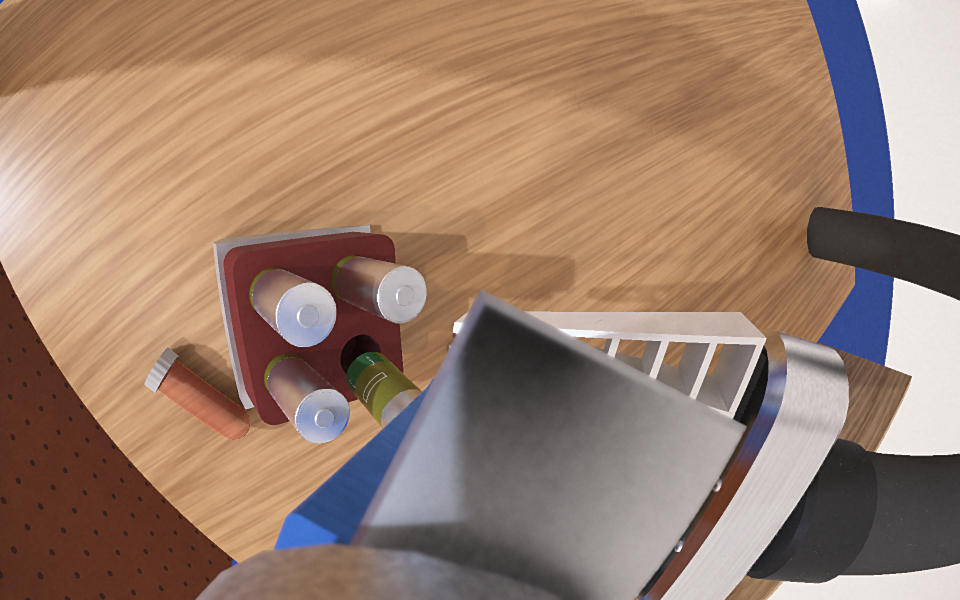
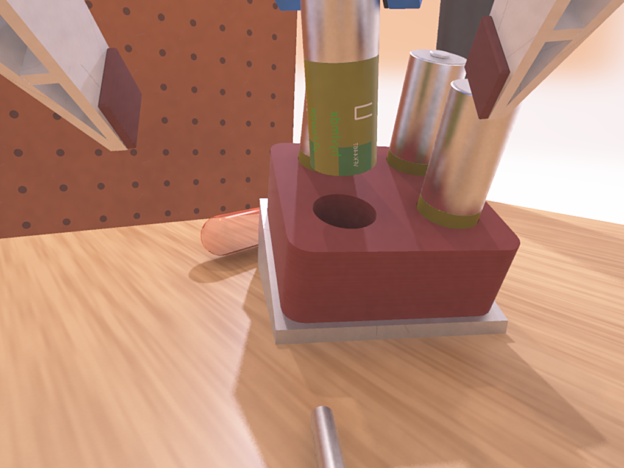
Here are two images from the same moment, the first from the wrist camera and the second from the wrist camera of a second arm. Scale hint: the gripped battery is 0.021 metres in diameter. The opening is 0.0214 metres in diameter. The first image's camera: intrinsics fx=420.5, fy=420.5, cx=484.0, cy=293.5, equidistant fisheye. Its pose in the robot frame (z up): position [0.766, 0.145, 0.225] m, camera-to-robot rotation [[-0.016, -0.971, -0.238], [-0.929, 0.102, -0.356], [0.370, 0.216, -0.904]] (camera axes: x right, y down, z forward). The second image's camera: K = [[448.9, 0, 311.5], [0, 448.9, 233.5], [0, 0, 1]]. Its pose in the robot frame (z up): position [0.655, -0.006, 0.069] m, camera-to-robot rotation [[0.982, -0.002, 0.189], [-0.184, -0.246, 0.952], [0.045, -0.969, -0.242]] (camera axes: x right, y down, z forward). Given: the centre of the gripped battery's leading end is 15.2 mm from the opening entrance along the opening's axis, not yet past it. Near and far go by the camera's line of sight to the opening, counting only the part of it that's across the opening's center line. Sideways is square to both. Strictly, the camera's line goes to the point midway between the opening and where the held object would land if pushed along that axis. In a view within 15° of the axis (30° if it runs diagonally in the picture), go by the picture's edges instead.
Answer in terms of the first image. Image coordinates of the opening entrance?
(361, 356)

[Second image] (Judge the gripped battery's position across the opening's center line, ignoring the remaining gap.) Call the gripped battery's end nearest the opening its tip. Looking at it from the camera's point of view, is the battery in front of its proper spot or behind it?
behind

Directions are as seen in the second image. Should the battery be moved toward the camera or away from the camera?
toward the camera

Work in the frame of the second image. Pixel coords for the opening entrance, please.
(344, 210)

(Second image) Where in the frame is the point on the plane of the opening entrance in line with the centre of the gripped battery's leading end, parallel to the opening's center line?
(336, 203)

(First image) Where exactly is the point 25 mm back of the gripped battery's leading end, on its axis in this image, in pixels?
(395, 403)

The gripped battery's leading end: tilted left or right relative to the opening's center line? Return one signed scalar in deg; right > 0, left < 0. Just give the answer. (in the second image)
10

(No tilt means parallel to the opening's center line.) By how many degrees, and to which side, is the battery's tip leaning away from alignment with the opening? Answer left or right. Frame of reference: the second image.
10 degrees, right

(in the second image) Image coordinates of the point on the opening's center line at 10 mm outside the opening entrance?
(349, 183)

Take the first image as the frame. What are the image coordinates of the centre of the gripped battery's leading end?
(368, 373)

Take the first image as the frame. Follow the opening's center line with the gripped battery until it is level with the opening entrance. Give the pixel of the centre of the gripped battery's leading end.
(353, 362)

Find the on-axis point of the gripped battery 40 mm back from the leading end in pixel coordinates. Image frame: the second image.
(340, 25)

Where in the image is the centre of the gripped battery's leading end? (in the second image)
(343, 162)

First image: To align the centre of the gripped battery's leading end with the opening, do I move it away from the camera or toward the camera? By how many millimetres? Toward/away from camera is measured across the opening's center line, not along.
away, 2.0 mm

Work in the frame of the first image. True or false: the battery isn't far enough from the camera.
True
